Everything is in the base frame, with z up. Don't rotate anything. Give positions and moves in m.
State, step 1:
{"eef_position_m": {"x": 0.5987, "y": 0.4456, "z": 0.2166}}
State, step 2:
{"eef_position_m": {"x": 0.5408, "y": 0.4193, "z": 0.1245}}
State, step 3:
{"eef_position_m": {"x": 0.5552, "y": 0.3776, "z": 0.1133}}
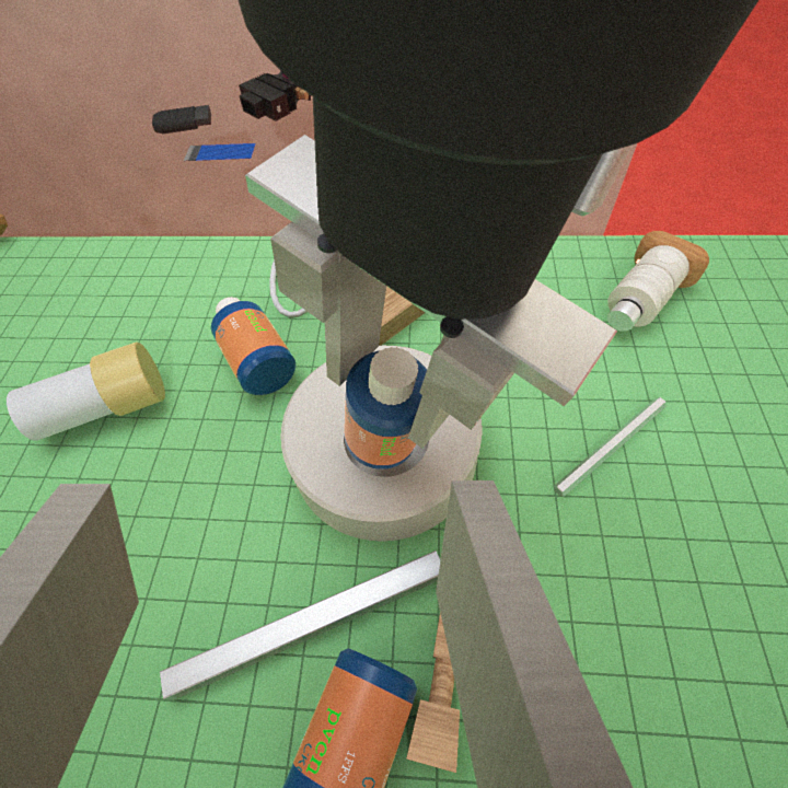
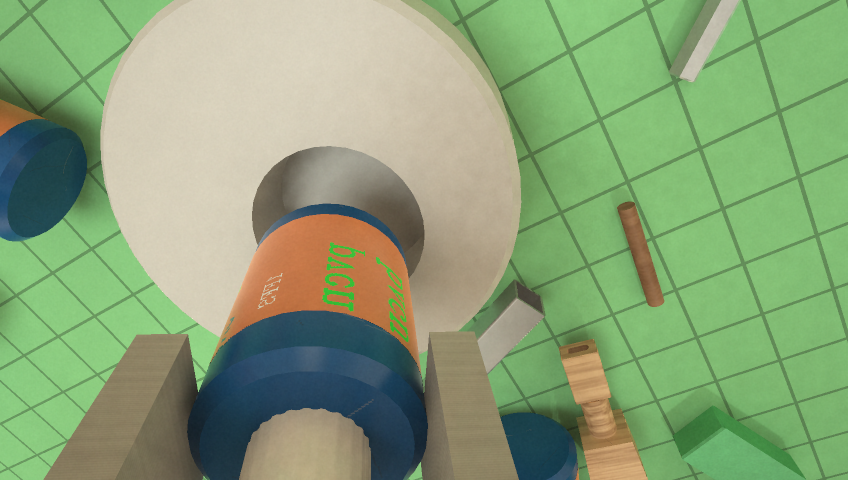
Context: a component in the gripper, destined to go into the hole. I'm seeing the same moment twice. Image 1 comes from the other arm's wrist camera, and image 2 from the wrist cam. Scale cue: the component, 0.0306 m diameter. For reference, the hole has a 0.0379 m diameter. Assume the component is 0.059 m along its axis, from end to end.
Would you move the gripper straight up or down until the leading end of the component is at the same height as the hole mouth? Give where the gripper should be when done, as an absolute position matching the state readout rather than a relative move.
{"x": 0.5552, "y": 0.3776, "z": 0.1050}

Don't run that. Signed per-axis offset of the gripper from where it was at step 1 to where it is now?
{"x": -0.0435, "y": -0.0680, "z": -0.1033}
